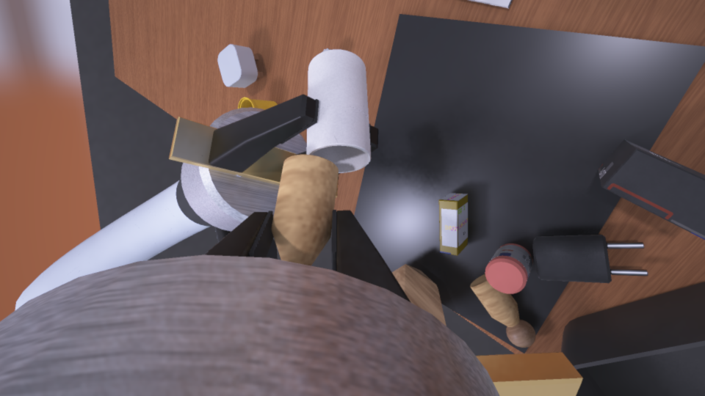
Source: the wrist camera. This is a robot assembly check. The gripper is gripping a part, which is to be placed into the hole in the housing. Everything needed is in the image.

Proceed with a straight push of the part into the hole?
Not yet. Swing the part's tail end 7 degrees right, pivoting on its leading end. Move the part 12.2 mm right and 2.2 mm towards the camera. Then push it straight in.
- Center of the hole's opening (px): x=339, y=160
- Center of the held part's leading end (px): x=311, y=167
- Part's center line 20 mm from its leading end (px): x=305, y=209
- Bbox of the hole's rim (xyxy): [309, 145, 367, 172]
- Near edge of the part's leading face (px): x=310, y=154
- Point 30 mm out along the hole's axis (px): x=340, y=225
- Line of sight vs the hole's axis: 63 degrees
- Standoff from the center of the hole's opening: 2.5 mm
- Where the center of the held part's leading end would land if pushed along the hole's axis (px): x=311, y=162
